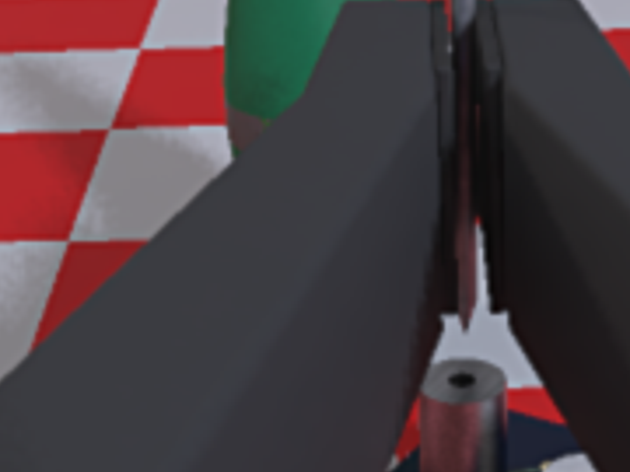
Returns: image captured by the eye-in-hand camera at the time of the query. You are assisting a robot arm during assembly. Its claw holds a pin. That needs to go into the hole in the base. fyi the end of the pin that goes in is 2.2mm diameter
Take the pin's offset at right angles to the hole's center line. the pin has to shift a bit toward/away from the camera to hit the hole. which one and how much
toward, 6.6 mm
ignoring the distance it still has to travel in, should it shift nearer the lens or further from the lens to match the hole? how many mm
nearer the lens, 6.6 mm
